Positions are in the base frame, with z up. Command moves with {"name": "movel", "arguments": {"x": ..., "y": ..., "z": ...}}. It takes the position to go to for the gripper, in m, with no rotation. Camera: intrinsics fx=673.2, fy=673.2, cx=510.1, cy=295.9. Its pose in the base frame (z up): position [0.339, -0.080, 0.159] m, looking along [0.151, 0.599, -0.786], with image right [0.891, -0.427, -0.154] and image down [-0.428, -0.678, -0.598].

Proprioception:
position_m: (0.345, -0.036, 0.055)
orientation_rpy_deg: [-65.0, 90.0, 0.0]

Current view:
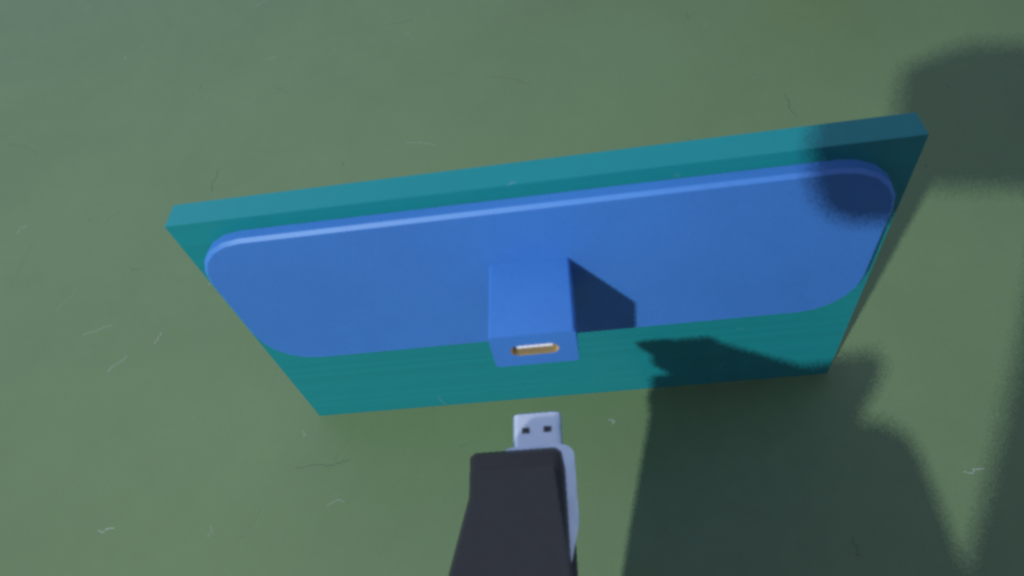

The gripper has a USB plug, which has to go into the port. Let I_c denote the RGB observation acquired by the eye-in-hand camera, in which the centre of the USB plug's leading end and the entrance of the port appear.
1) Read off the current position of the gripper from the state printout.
(0.345, -0.036, 0.055)

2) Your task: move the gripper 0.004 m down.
{"name": "movel", "arguments": {"x": 0.345, "y": -0.036, "z": 0.051}}
